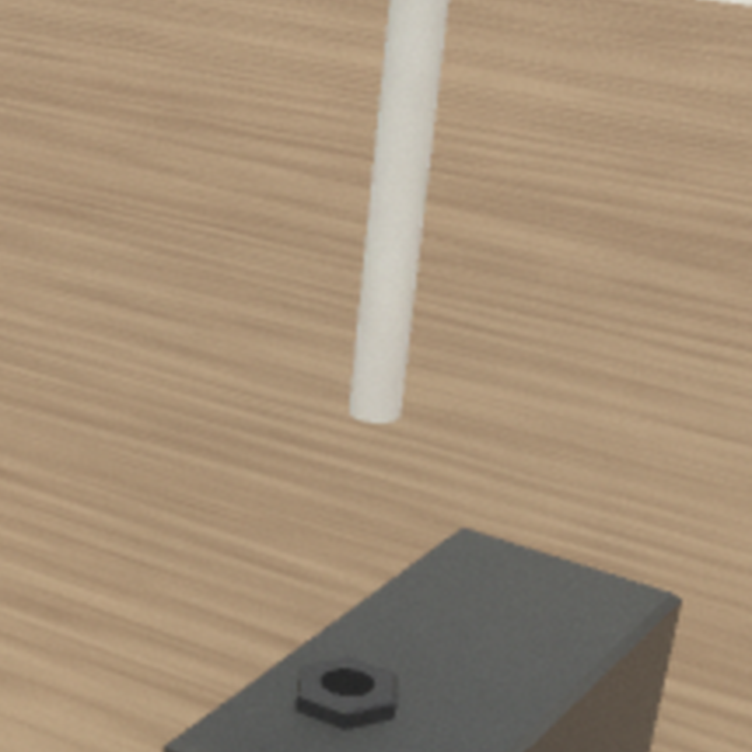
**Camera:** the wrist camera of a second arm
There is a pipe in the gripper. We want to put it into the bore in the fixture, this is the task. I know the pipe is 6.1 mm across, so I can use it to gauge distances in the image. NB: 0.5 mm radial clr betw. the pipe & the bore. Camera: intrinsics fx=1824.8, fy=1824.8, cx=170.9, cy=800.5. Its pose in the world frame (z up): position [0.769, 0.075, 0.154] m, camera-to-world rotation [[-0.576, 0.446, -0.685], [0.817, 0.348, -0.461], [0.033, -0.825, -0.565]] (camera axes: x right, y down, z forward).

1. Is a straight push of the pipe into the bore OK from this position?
Yes. It's lined up and straight, so guide it straight in.
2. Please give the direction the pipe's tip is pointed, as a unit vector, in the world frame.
[0.01, 0.00, -1.00]
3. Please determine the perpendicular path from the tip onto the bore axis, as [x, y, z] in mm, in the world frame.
[0.3, 0.2, 0.0]
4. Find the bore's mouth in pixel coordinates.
(347, 682)
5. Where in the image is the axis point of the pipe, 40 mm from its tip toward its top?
(413, 56)
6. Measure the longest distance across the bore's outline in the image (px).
55 px
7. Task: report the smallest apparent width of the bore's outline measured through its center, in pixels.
28 px
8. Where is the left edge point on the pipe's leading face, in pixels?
(349, 410)
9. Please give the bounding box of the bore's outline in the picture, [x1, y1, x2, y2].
[320, 668, 374, 696]
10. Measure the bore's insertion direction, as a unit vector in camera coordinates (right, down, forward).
[-0.03, 0.82, 0.56]
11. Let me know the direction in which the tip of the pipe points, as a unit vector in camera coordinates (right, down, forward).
[-0.04, 0.83, 0.56]
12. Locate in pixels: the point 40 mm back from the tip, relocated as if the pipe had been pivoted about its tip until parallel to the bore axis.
(410, 56)
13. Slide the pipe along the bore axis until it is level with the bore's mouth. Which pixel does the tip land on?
(347, 680)
